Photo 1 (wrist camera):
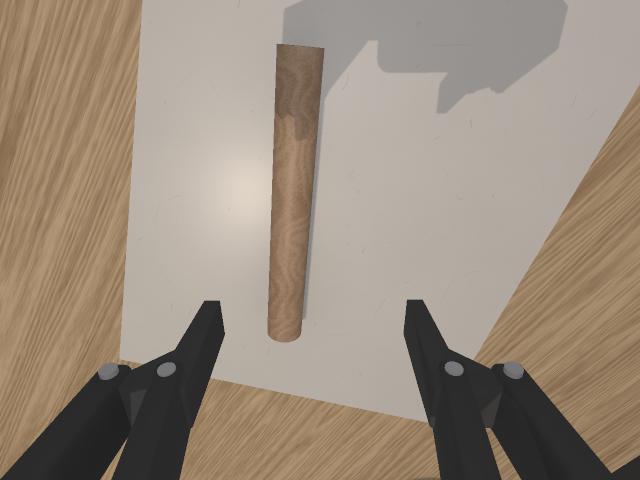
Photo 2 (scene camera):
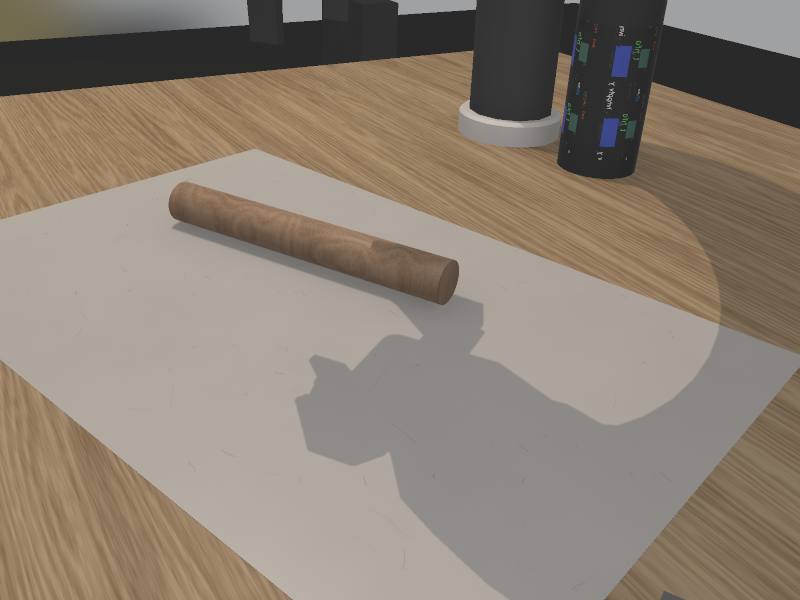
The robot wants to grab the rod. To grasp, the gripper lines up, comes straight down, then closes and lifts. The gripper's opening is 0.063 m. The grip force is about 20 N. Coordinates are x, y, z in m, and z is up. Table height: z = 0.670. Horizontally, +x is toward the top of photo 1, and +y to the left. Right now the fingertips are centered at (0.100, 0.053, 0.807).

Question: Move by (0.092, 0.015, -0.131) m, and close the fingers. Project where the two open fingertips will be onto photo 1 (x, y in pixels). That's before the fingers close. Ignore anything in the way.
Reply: (231, 29) and (347, 28)

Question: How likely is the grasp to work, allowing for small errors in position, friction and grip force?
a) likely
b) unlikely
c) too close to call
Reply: b

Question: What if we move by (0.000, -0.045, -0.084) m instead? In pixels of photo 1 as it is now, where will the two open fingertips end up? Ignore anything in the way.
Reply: (343, 220) and (460, 219)

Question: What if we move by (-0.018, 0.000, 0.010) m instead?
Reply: (221, 378) and (405, 378)

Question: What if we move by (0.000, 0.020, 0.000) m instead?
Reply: (165, 317) and (347, 317)

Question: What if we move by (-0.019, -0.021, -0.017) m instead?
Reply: (288, 329) and (444, 329)
